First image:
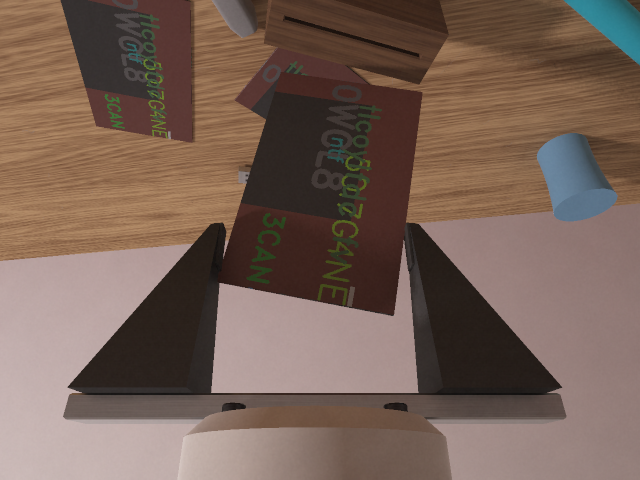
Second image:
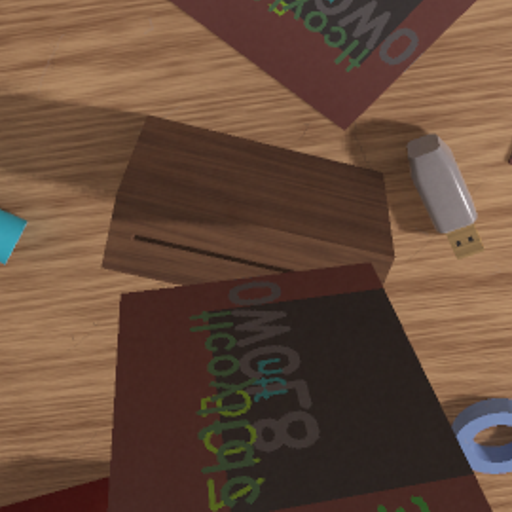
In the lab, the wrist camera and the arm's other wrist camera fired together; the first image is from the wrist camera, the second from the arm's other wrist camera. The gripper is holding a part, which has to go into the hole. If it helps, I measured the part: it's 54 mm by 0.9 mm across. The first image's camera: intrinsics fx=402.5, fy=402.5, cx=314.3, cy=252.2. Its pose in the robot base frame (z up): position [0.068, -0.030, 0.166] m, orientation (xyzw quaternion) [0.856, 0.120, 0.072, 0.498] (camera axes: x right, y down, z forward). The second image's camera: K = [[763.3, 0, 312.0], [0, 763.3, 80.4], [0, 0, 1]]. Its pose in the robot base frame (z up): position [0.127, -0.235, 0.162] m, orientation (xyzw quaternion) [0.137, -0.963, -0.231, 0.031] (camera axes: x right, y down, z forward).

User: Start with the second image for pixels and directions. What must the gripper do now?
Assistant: Swing the part's back end 11 degrees left and 9 degrees farther from the camera, pivoting on its tip. Roll it 16 degrees clockwise, as seen from its back end. Move the part 0.8 mm left and 8.4 mm farther from the camera. Then slide it straight in.
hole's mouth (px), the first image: x=355, y=38
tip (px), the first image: x=350, y=82
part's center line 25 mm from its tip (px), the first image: x=339, y=135
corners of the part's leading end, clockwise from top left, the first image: x=284, y=71, x=419, y=91, x=418, y=92, x=284, y=73
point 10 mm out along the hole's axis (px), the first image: x=357, y=55
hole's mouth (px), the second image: x=247, y=264
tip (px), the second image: x=249, y=278
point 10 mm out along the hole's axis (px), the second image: x=243, y=293
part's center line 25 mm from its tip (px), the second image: x=265, y=355
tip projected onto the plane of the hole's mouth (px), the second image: x=254, y=236
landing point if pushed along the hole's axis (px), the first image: x=349, y=58
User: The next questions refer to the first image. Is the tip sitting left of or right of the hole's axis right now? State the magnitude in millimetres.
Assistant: 3.1 mm left
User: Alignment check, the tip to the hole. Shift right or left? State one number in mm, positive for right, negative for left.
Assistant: 3.1
